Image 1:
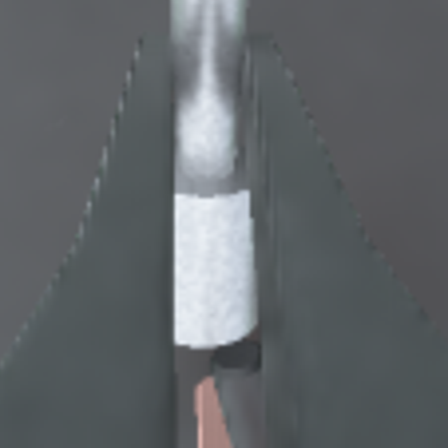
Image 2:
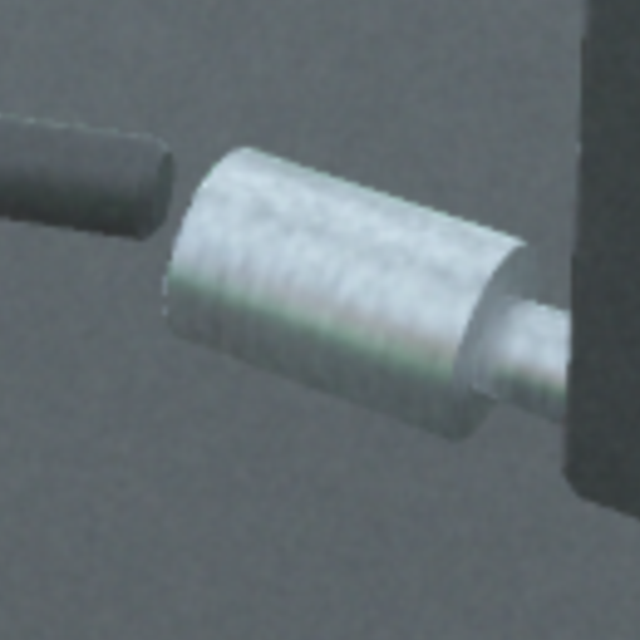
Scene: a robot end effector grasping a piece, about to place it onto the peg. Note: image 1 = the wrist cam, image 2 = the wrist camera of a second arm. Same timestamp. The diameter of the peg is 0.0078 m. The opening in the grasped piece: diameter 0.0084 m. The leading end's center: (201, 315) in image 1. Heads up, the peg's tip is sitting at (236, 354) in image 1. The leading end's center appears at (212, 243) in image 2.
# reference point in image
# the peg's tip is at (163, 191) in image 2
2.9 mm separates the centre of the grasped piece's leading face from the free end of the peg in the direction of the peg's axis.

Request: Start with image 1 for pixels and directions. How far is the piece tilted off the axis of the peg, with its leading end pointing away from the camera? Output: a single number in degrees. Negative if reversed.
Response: -3
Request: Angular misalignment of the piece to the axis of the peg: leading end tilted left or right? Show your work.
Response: Leading end at (201, 315)
30 mm back along its center line: (206, 117)
If it were straight, that would be at (152, 131)
The difference has a component of 55.8 px right
At about 8.11 px/mm, that's 55.8 / 8.11 = 6.9 mm
Its tail end leans asin(6.9 / 30) = 13° that way, so its leading end points left
So: left
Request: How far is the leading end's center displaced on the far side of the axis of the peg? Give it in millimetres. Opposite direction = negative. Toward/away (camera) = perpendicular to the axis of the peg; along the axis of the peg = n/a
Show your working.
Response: Image 1: leading end at (201, 315), peg at (236, 354)
Image 2: leading end at (212, 243), peg at (163, 191)
Let g be the gap along the axis, d the offset away from image 1's camera, and s the offset to the right in image 1
s ≈ -3.1 mm
In image 1 it looks 6.3 mm out along the axis: 0.76 g + 0.65 d + 0.01 s = 6.3
In image 2 it looks 3.3 mm across the axis (down is positive): 0.8 d + 0.6 s = 3.3
Solving: g = 2.8 mm, d = 6.4 mm
So: 6.4
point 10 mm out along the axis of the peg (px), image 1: (222, 297)
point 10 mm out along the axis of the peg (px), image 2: (295, 211)
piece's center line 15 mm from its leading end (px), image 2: (393, 307)
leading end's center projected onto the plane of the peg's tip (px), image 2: (176, 237)
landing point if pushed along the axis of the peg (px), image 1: (205, 330)
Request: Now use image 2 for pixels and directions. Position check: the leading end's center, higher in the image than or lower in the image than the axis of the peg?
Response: lower
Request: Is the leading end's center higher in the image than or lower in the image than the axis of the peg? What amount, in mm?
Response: 3.3 mm lower
